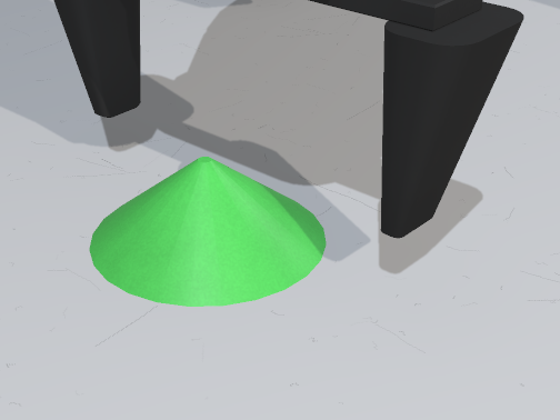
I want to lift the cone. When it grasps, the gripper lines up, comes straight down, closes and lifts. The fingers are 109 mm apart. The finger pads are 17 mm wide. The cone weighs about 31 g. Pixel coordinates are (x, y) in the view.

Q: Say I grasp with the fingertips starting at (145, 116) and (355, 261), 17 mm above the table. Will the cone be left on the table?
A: Yes.
